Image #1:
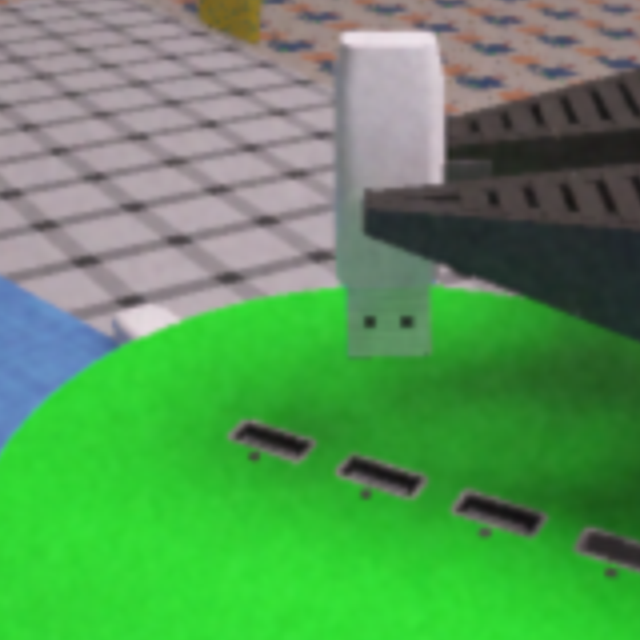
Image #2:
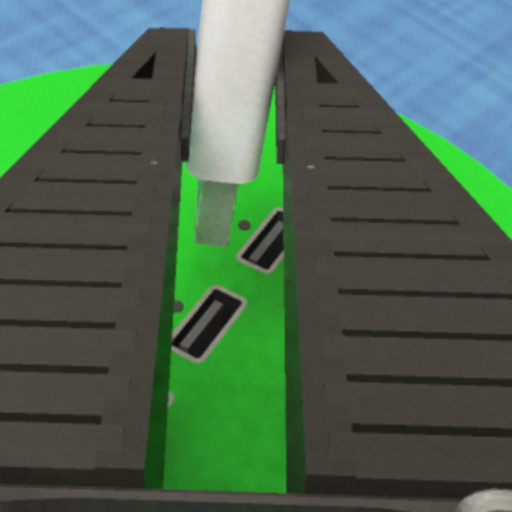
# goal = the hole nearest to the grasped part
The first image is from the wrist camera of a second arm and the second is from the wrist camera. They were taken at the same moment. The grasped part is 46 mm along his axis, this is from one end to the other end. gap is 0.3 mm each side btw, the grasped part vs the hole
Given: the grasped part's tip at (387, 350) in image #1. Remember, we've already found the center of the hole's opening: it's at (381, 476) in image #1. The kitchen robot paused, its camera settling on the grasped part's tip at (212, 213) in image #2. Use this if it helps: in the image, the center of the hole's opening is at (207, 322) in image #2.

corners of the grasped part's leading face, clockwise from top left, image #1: (345, 343), (427, 341), (429, 356), (346, 358)
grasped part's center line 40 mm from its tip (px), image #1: (388, 84)
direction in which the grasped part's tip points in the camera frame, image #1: [-0.02, 0.89, 0.45]
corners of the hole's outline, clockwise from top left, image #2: (215, 288), (243, 302), (198, 360), (169, 344)
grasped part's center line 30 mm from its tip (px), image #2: (239, 29)
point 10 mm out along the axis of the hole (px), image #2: (208, 276)
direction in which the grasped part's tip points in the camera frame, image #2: [-0.11, 0.80, 0.59]
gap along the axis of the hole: 23.1 mm
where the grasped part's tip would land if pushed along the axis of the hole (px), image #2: (208, 326)
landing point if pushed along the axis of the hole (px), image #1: (385, 475)
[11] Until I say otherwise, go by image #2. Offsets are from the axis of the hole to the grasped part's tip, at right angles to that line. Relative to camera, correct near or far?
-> Far
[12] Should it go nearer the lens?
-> No
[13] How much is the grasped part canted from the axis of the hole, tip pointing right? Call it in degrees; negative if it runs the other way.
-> -5
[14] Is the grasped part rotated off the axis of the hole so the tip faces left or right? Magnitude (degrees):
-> left, 5°
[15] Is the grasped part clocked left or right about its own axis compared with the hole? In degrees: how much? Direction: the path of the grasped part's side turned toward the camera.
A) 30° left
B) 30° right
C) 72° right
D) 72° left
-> B
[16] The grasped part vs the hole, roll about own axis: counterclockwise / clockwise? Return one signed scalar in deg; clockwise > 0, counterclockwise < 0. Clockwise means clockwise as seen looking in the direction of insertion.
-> -30
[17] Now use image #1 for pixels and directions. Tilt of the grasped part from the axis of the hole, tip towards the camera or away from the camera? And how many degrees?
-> towards, 5°
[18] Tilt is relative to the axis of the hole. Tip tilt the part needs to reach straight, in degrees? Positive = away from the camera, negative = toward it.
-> +5°
